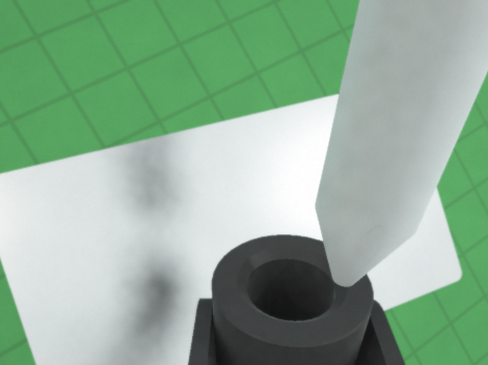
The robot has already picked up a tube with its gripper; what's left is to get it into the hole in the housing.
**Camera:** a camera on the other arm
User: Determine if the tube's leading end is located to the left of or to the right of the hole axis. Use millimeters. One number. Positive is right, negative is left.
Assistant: 9.8
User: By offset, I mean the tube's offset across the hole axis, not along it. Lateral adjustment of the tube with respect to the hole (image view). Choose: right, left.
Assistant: Left
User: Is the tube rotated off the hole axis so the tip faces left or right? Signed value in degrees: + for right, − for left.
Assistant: -3.9
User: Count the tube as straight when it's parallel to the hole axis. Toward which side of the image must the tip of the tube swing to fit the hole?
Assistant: Right
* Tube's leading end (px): [343, 278]
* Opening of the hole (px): [291, 280]
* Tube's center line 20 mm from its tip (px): [373, 185]
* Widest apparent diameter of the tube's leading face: 23 px
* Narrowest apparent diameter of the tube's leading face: 14 px
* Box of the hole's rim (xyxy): [246, 252, 336, 313]
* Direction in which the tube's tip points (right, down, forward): [-0.07, 0.78, 0.62]
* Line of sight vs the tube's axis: 50.1°
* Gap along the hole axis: 3.5 mm
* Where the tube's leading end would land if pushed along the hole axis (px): [340, 292]
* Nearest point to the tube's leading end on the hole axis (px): [292, 267]
